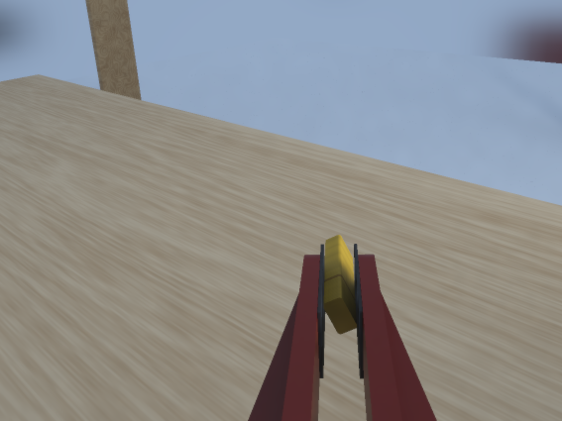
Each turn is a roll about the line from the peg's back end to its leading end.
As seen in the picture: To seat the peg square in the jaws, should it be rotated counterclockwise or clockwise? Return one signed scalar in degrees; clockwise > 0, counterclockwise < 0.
+24.7

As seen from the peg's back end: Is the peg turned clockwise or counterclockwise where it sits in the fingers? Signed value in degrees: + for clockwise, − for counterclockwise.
-24.7

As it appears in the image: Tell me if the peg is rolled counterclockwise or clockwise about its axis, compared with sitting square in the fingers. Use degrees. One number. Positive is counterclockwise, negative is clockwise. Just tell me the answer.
+24.7
